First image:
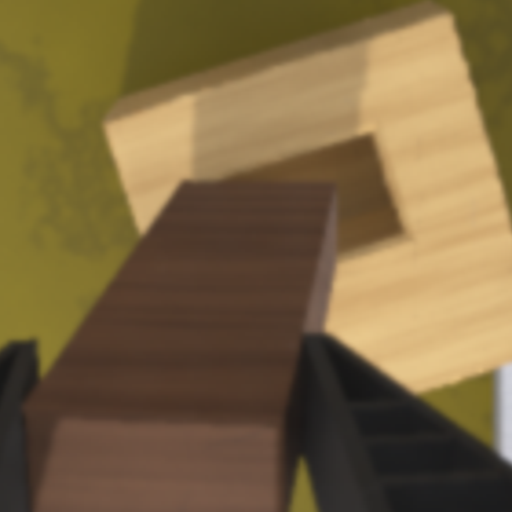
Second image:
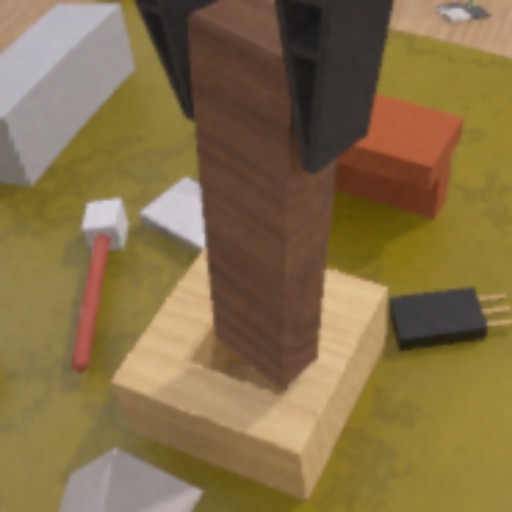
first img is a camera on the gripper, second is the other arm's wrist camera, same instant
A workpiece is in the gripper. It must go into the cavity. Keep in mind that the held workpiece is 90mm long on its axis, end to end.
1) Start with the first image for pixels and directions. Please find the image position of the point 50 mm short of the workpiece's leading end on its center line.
(213, 333)

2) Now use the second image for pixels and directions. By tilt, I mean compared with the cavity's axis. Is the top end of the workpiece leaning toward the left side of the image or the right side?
Right side

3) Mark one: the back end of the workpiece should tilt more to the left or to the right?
left

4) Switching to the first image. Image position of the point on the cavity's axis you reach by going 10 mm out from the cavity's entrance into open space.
(307, 225)

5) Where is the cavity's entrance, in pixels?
(305, 210)

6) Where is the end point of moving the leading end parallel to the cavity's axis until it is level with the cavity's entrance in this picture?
(259, 213)

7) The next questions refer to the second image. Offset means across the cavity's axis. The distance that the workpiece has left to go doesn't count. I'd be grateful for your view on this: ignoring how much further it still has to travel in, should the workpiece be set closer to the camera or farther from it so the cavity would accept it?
farther

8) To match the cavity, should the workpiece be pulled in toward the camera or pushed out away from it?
Pushed out

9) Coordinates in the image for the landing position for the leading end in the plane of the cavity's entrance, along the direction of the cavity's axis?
(268, 363)

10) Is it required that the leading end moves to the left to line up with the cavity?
Yes

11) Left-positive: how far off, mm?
-4.4 mm

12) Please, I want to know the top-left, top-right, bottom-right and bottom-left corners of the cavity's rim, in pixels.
(218, 311), (309, 341), (280, 391), (187, 359)

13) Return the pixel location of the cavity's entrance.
(248, 350)

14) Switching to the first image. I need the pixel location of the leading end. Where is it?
(259, 221)

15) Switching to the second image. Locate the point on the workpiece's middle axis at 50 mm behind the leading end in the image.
(264, 201)

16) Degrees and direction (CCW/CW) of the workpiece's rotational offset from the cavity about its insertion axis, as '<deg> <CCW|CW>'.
17 CW

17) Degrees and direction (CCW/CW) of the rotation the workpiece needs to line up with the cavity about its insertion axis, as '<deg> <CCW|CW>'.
17 CCW

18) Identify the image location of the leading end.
(265, 349)

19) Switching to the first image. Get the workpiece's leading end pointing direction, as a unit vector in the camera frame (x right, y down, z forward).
[0.16, -0.19, 0.97]

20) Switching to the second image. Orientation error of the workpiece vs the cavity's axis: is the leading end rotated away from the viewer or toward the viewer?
Away

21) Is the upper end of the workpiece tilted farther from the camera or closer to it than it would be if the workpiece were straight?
closer

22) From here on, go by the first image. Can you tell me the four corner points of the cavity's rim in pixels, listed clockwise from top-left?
(203, 185), (374, 131), (405, 235), (237, 287)
